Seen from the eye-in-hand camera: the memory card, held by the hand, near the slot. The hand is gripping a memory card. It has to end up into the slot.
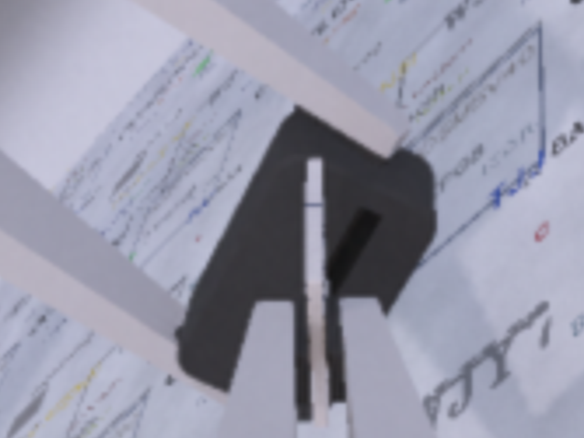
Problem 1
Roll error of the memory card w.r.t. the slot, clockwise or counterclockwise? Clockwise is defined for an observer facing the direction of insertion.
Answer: counterclockwise

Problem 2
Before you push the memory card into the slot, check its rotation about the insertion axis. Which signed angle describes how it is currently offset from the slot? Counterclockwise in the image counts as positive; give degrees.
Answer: +27°

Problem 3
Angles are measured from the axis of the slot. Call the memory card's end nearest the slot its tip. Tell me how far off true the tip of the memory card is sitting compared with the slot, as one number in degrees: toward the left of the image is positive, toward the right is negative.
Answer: 3°

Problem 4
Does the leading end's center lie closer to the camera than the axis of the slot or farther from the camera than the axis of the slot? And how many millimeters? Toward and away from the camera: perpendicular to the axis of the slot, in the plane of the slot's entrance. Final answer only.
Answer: 9.8 mm closer

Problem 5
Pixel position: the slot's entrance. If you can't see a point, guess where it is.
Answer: [334, 274]

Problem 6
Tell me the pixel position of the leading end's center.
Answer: [317, 228]

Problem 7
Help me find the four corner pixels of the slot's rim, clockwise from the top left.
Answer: [359, 205], [383, 216], [311, 339], [288, 329]

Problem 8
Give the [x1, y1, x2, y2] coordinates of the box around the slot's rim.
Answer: [288, 205, 383, 339]

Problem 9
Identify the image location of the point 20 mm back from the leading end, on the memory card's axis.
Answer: [317, 304]

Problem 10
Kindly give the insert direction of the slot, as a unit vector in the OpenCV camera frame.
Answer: [0.08, -0.45, 0.89]

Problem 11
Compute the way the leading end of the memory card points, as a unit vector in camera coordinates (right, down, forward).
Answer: [0.02, -0.46, 0.89]

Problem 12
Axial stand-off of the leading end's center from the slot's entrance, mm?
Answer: 2.9 mm

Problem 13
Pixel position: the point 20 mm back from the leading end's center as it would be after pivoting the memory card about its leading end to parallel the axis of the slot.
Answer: [309, 304]

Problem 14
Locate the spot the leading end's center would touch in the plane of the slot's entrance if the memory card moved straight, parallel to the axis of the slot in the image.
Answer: [318, 218]

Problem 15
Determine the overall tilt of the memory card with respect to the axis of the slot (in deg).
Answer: 3

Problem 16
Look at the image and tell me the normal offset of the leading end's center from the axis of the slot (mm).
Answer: 10.4
